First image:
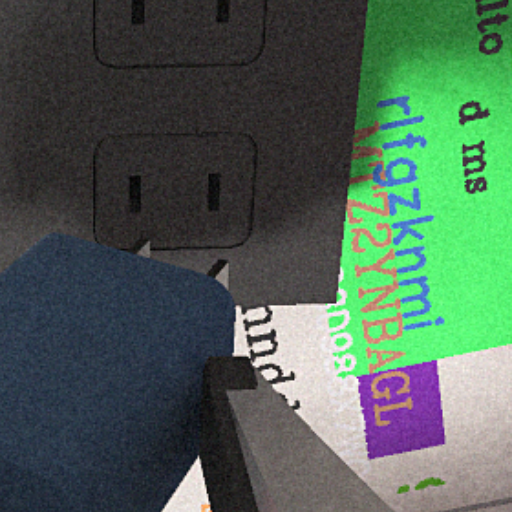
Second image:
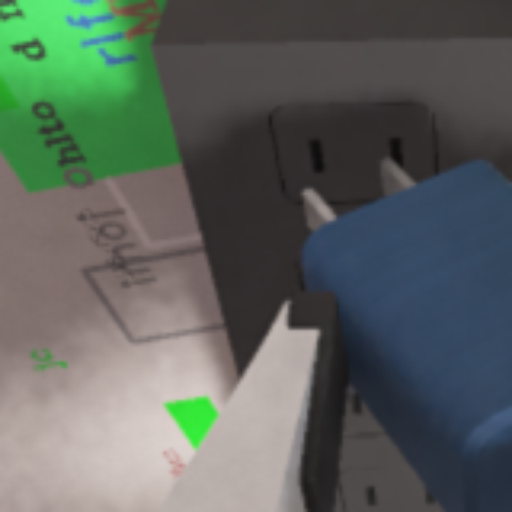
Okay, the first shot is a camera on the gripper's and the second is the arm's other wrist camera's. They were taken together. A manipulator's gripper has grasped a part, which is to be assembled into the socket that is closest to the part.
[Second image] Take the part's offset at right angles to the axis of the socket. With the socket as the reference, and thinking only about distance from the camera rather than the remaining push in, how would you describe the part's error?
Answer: Closer to the camera than the target
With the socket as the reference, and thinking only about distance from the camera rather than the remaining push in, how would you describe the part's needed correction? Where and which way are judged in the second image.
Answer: Further from the camera
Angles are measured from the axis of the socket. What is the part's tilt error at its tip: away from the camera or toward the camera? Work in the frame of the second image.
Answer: The tip is off by 9° away from the camera.
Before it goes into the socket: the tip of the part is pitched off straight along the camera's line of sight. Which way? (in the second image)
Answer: Away from the lens
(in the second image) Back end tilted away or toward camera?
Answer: toward
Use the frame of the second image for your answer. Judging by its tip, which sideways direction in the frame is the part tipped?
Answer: Left
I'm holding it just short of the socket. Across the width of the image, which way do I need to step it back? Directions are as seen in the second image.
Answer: To the right.
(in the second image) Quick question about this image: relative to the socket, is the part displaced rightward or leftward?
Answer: It's displaced leftward.
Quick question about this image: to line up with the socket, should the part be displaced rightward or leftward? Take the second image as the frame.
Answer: It should be displaced rightward.
